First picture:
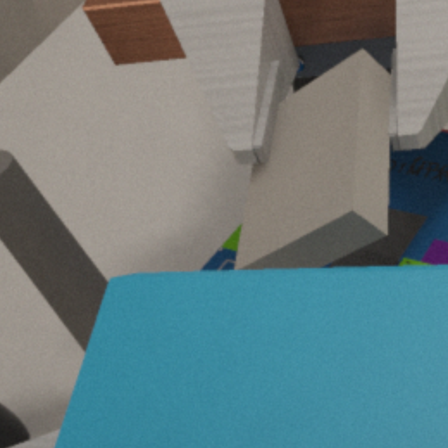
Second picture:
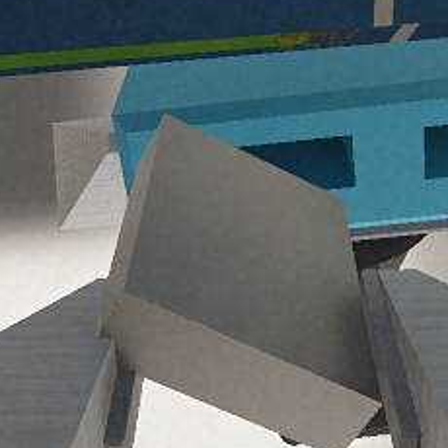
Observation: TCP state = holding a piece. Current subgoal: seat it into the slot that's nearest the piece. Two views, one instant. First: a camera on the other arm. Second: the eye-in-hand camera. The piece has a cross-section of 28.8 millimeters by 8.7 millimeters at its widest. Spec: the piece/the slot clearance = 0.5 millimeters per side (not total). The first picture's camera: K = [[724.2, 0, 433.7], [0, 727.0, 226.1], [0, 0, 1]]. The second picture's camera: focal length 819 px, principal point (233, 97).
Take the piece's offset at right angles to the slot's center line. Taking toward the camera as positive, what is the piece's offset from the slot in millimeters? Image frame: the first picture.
-8.0 mm

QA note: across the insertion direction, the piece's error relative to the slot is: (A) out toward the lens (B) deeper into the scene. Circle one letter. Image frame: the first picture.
B

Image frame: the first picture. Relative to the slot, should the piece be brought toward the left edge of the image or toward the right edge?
It should be brought toward the right edge.

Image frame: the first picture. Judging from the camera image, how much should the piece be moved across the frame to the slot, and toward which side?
1.1 mm toward the right

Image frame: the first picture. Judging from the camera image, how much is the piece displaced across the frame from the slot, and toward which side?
1.1 mm toward the left
